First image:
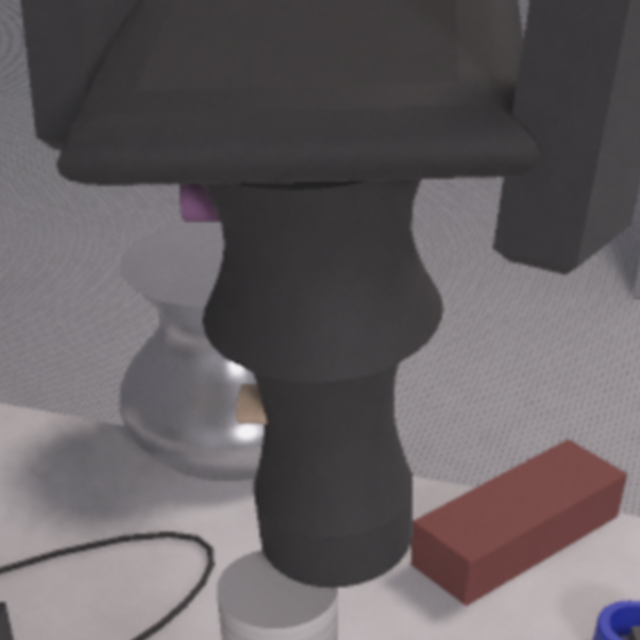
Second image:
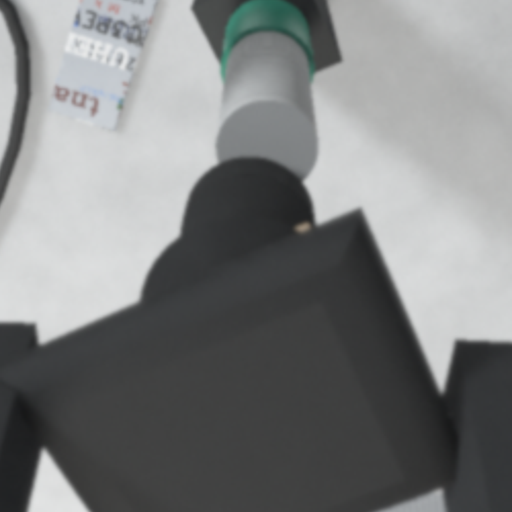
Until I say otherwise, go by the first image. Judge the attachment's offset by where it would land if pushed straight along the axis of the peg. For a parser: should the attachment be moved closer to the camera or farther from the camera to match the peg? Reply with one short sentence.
It should be moved closer to the camera.
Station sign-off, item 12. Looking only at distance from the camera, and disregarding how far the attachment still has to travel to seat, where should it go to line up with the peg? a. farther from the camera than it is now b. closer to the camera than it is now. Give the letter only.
b
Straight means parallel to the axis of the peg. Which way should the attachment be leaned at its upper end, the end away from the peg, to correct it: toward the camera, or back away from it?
Back away from it
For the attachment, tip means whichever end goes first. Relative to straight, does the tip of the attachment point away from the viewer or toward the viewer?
away
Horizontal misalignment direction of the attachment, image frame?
right
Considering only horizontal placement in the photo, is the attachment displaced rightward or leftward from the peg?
It's displaced rightward.
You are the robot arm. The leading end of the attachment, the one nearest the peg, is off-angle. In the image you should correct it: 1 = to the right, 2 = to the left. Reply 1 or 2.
2
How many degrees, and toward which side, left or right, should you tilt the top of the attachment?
3 degrees, right
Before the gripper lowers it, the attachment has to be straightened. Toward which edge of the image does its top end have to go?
Right
